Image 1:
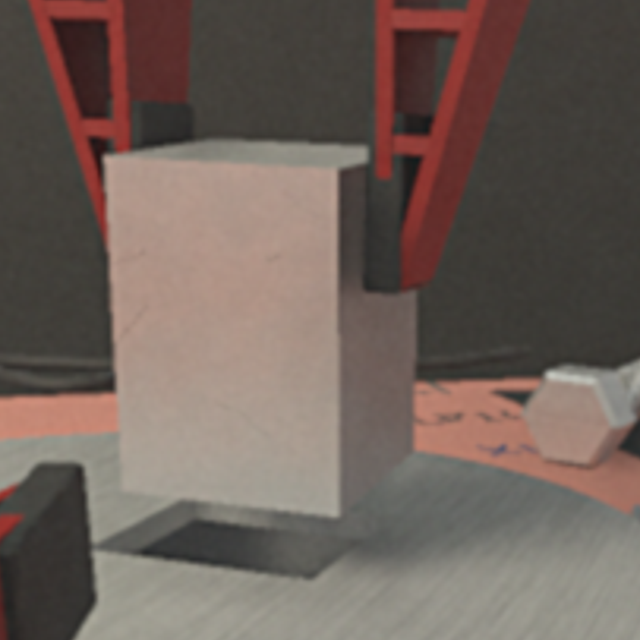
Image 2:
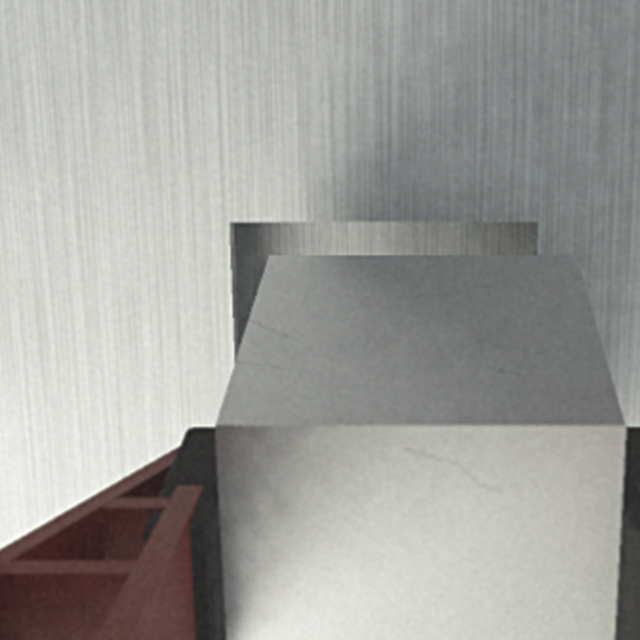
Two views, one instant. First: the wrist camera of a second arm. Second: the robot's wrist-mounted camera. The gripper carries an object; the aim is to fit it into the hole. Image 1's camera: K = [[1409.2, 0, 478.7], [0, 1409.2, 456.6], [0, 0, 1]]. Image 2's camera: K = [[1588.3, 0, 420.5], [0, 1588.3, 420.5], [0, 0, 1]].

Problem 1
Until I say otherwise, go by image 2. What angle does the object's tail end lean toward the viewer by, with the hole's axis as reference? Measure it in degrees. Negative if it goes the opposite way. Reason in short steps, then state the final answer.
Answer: If it were straight, the object would be seen about 18° from end-on
It's seen about 22° from end-on
Its tail end leans 22 - 18 = 4° away from the viewer, so its leading end points toward the viewer
So: -4
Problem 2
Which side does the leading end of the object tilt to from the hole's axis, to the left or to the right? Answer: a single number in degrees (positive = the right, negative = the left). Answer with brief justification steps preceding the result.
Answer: Leading end at [422, 397]
50 mm back along its center line: [420, 603]
If it were straight, that would be at [423, 569]
The difference has a component of 1.6 px to the left
At about 11.04 px/mm, that's 1.6 / 11.04 = 0.1 mm
Its tail end leans asin(0.1 / 50) = 0° that way
So: 0
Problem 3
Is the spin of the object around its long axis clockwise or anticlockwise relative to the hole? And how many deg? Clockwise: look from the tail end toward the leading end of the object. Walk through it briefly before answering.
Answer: Across its leading end, its midline runs from [274, 397] to [570, 398]
Matched to the hole, that would run from [274, 397] to [570, 398]
So it's rolled about 0°
So: 0°
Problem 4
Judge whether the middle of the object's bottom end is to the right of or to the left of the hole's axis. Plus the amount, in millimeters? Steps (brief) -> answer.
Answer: Leading end at [422, 397], hole at [384, 369]
Gap along the axis ≈ 11.0 mm
Pushed straight in, it lands at [422, 370]
Its miss has a component of 38.0 px to the right
Scale that way ≈ 7.9 px/mm
Offset = 38.0 / 7.9 = 4.8 mm
So: Right, 4.8 mm
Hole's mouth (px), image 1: [248, 532]
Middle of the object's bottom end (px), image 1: [275, 470]
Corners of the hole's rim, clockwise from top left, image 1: [84, 549], [195, 492], [394, 516], [311, 580]
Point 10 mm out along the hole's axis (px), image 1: [248, 473]
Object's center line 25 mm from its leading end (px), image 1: [273, 318]
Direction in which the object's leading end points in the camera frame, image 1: [-0.02, 0.96, 0.29]
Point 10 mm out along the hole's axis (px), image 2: [382, 394]
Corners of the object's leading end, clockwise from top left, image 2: [269, 255], [576, 255], [565, 530], [279, 529]
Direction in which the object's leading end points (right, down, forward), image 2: [0.01, -0.39, 0.92]
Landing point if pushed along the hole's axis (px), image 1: [274, 535]
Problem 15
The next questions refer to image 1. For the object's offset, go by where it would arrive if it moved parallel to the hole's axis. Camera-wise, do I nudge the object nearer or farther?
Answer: farther
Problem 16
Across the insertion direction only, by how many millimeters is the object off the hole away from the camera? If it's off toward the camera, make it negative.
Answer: -2.1 mm
